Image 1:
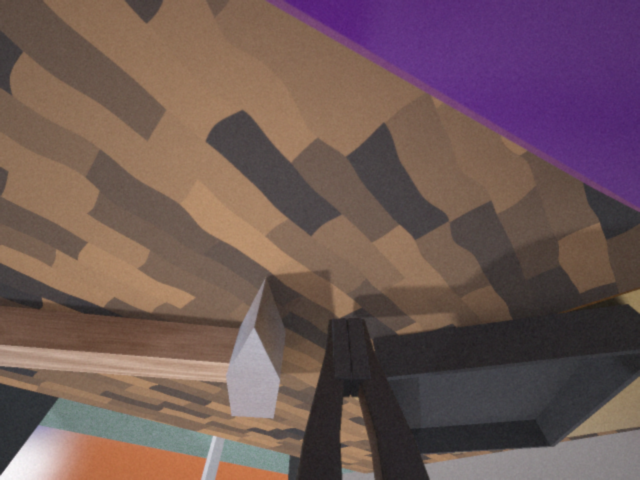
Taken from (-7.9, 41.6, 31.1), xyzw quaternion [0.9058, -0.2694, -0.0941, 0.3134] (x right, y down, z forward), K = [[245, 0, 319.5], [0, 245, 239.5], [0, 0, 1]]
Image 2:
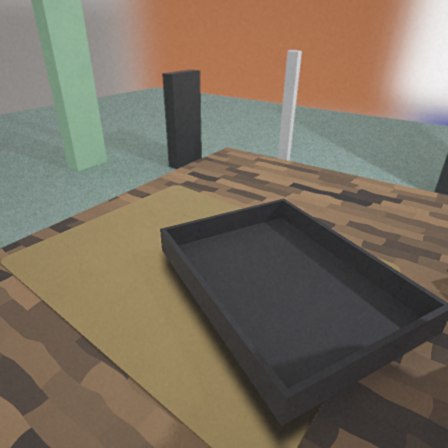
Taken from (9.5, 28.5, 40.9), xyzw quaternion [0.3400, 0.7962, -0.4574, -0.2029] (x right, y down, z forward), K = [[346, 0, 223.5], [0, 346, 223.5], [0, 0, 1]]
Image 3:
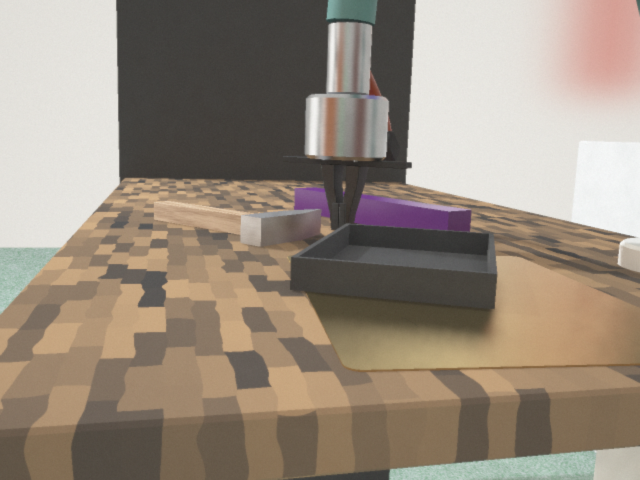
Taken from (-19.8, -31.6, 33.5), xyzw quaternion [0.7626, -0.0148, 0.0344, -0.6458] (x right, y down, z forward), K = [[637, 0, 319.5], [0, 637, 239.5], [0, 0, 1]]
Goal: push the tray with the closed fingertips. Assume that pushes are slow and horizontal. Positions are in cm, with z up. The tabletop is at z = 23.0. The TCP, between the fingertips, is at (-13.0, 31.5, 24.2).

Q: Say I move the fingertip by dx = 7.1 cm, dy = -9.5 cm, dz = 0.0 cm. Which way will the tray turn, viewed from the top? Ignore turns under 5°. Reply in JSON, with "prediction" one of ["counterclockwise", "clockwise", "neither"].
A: {"prediction": "clockwise"}

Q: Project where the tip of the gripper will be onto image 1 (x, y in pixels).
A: (525, 367)

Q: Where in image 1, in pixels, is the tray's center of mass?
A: (476, 394)
